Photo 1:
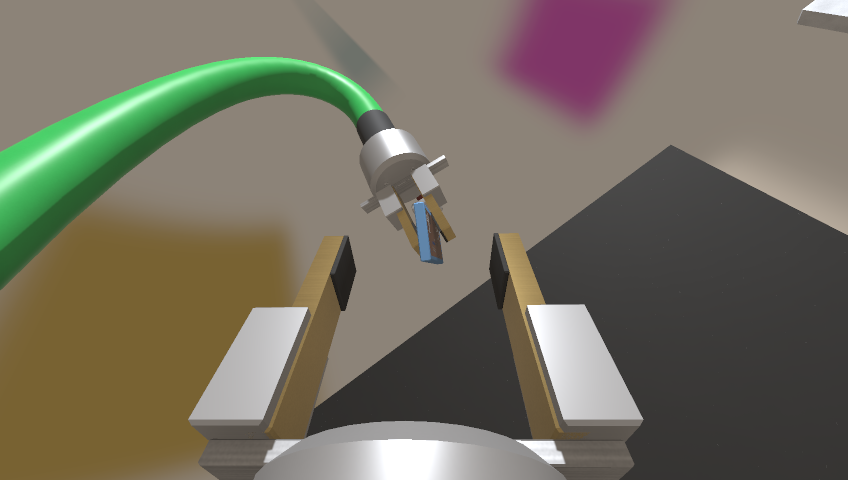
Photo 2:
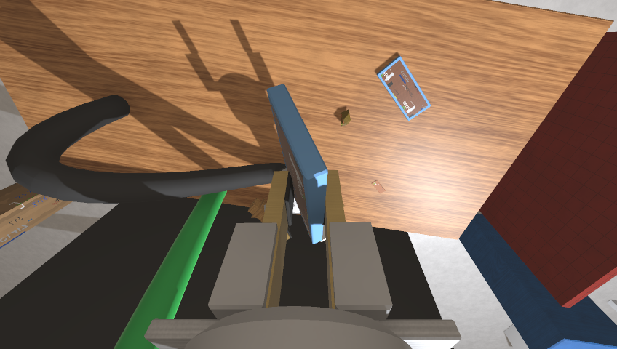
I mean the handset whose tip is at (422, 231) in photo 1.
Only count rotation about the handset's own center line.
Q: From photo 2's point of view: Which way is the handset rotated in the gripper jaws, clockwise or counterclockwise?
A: counterclockwise
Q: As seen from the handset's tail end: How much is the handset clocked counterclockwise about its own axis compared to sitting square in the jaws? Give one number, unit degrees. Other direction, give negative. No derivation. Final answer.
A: 22
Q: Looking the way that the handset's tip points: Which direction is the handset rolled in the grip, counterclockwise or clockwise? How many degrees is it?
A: counterclockwise, 22°
